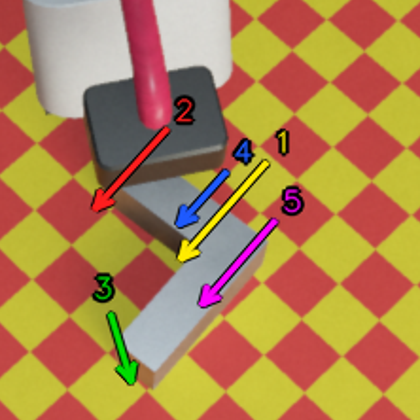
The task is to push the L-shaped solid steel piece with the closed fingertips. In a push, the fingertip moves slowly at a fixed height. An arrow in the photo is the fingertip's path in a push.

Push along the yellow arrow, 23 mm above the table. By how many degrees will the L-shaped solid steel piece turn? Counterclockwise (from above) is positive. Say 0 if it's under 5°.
0
